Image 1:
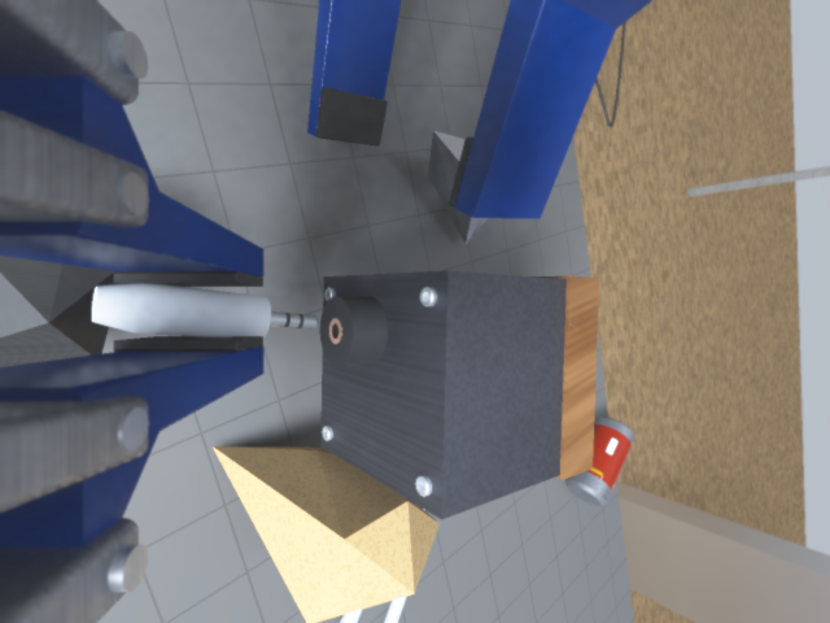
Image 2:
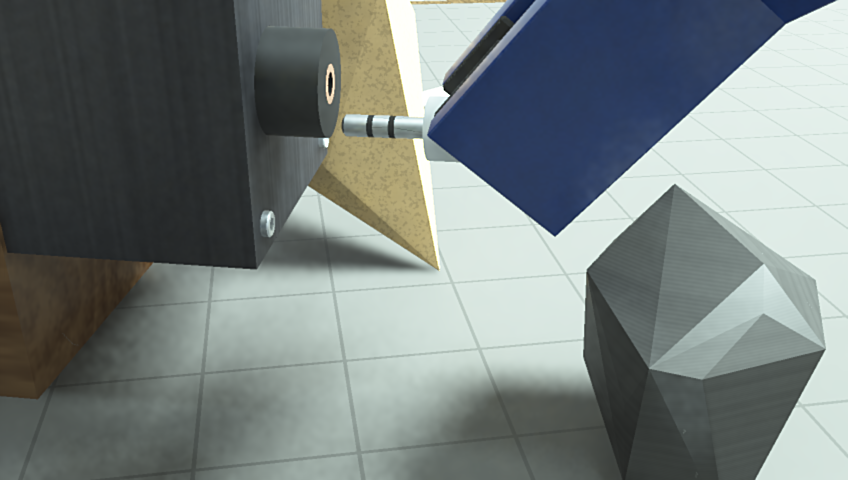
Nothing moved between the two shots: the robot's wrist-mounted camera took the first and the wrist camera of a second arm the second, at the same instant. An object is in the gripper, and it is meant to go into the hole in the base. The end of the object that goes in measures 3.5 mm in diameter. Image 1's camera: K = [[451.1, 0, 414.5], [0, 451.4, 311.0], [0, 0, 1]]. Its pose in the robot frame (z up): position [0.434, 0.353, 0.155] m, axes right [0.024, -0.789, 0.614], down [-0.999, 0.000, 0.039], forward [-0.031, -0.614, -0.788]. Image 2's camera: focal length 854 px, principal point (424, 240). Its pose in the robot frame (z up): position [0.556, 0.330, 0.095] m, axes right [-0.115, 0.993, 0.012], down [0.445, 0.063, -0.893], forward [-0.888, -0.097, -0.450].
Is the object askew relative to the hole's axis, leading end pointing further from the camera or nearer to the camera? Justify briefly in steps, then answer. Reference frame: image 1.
Leading end at (315, 322)
30 mm back along its center line: (187, 311)
If it were straight, that would be at (185, 324)
The difference has a component of 1.6 px nearer to the camera
At about 1.02 px/mm, that's 1.6 / 1.02 = 1.6 mm
Its tail end leans asin(1.6 / 30) = 3° that way, so its leading end points further from the camera
Final answer: further
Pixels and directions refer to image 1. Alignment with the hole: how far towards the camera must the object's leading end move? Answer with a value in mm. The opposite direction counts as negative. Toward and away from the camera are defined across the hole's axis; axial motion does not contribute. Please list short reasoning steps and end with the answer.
Image 1: leading end at (315, 322), hole at (335, 331)
Image 2: leading end at (343, 125), hole at (330, 84)
Let g be the gap along the axis, d the offset away from image 1's camera, and s the offset downward in image 1
s ≈ -2.3 mm
In image 1 it looks 4.9 mm out along the axis: 0.88 g + 0.47 d + 0.01 s = 4.9
In image 2 it looks 6.4 mm across the axis (down is positive): 0.93 d - 0.36 s = 6.4
Solving: g = 2.4 mm, d = 6.0 mm
Final answer: +6.0
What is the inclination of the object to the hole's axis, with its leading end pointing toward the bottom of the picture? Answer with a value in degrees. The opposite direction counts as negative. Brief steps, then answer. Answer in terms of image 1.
Leading end at (315, 322)
30 mm back along its center line: (187, 311)
If it were straight, that would be at (185, 324)
The difference has a component of 12.6 px toward the top of the picture
At about 4.72 px/mm, that's 12.6 / 4.72 = 2.7 mm
Its tail end leans asin(2.7 / 30) = 5° that way, so its leading end points toward the bottom of the picture
Final answer: +5
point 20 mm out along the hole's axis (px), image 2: (455, 89)
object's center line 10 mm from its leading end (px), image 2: (404, 127)
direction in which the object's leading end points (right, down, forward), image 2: [-0.98, -0.06, 0.20]
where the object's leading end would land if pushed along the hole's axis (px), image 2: (329, 124)
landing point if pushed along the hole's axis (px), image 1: (324, 322)
